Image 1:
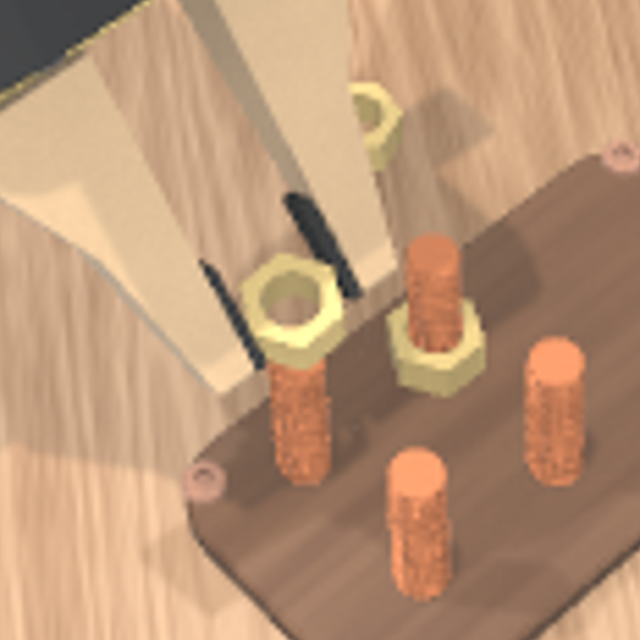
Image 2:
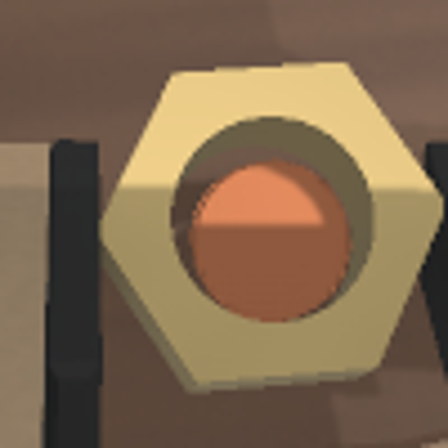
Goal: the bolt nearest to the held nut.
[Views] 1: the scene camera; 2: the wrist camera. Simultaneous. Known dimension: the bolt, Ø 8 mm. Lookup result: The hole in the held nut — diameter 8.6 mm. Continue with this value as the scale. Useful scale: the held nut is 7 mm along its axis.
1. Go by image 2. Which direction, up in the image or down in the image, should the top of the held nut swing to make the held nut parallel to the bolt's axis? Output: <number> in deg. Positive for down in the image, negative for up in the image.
5.3

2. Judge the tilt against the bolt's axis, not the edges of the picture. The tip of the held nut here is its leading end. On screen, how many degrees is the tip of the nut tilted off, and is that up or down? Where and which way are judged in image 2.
5.3°, down

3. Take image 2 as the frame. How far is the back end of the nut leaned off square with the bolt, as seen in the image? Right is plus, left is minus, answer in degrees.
5.6°

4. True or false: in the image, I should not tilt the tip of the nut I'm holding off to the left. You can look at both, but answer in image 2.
True
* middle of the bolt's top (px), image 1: (295, 359)
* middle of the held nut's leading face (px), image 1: (295, 324)
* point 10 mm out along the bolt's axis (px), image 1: (291, 315)
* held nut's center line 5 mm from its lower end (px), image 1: (292, 306)
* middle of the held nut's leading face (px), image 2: (257, 239)
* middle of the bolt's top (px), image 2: (271, 239)
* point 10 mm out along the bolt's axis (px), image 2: (272, 230)
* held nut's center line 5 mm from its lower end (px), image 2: (268, 224)
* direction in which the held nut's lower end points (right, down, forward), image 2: [-0.08, 0.31, 0.95]
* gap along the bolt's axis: 7.2 mm
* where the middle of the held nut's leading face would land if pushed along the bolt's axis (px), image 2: (258, 246)
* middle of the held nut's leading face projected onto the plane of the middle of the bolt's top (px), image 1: (297, 355)

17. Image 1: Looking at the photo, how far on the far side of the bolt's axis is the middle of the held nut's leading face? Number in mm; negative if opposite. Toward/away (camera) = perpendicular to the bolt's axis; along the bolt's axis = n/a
0.6
